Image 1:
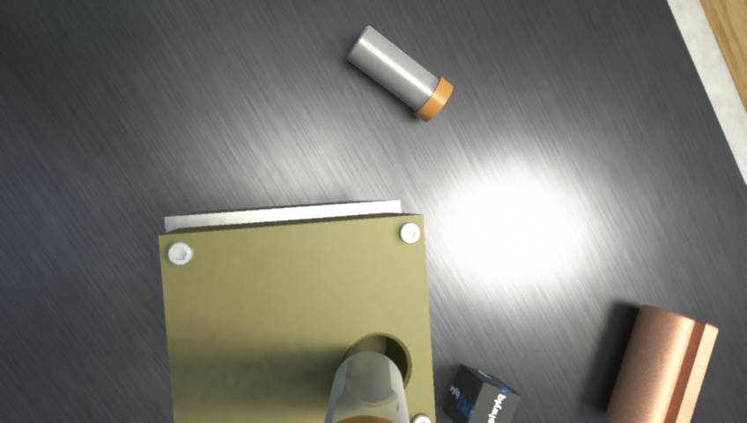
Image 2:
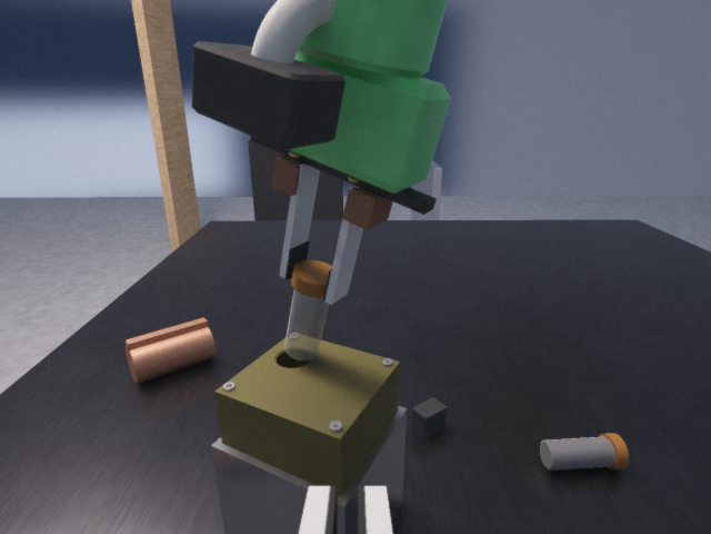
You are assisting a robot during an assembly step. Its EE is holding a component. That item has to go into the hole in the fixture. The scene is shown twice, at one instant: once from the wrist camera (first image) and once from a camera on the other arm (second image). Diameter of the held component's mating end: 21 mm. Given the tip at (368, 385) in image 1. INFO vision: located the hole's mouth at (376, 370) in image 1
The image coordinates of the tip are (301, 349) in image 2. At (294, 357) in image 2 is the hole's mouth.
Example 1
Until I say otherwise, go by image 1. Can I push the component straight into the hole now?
Not yet. Swing the component's back end 15° to the right, pivoting on its tip. Move the component 4.1 mm to the right and 2.3 mm toward the top of the picture. Then guide it straight in.
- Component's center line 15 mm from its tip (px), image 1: (367, 406)
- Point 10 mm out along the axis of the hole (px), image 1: (385, 382)
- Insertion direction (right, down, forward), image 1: [-0.26, -0.02, 0.96]
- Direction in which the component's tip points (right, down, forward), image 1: [0.00, 0.00, 1.00]
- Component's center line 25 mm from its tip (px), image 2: (307, 317)
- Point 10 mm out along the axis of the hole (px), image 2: (293, 343)
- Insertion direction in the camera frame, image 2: [0.00, 0.93, 0.36]
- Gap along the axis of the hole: 5.3 mm
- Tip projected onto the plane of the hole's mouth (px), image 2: (301, 357)
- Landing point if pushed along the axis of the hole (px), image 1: (363, 378)
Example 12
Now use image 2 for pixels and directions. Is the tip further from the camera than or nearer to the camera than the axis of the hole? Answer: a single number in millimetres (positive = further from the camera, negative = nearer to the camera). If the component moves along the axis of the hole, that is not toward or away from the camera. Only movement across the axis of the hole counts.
-0.9
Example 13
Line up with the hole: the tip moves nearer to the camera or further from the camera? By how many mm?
0.9 mm further
